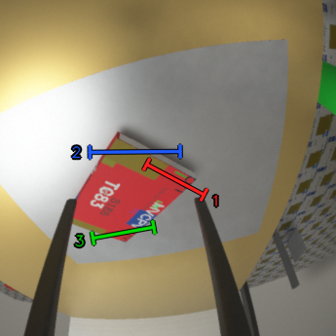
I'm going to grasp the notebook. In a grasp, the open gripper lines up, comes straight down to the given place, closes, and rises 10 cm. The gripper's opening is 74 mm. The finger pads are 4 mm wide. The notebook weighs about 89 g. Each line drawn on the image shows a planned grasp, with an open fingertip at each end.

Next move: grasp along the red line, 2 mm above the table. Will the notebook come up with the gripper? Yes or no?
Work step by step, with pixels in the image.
Open fingertips: [146, 164] and [203, 194]
Way in: a finger hits the notebook at [146, 171].
Answer: No
